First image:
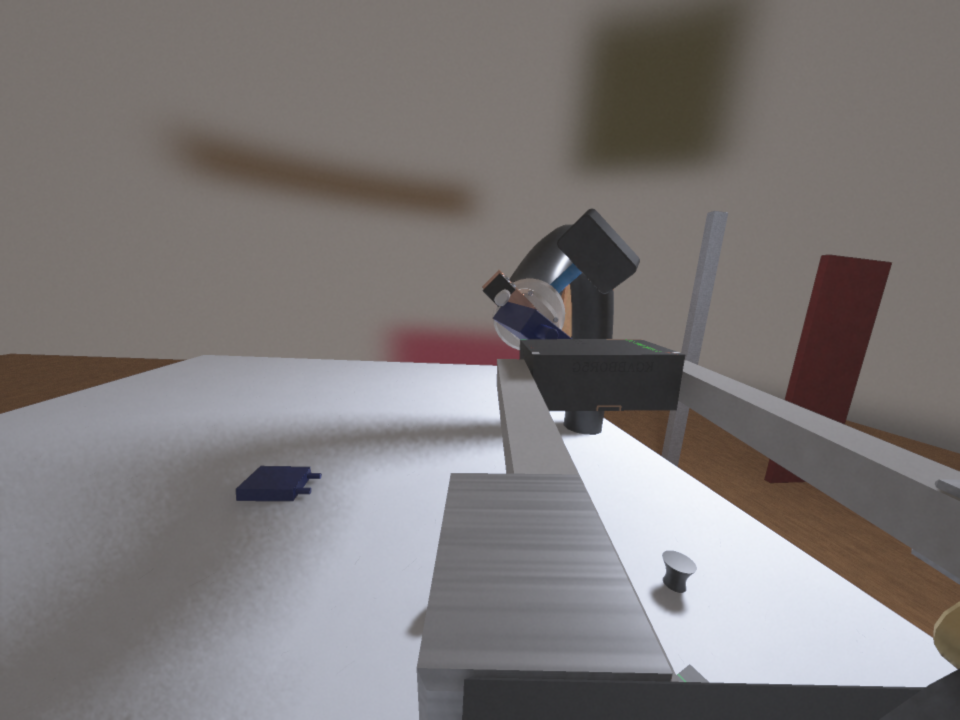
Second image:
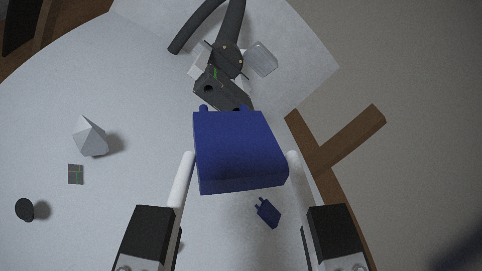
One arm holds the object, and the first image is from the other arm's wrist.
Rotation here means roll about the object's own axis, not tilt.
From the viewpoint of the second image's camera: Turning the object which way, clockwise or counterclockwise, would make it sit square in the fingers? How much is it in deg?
counterclockwise, 10 degrees
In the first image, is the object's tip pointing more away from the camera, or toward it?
toward
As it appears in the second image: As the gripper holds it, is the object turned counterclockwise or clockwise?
clockwise
